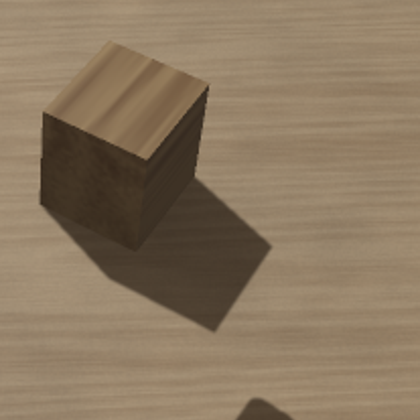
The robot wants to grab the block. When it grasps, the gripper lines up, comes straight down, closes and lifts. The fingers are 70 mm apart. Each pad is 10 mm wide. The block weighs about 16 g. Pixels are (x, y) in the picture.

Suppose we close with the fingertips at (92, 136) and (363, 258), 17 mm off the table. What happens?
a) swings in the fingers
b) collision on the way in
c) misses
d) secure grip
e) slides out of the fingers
b
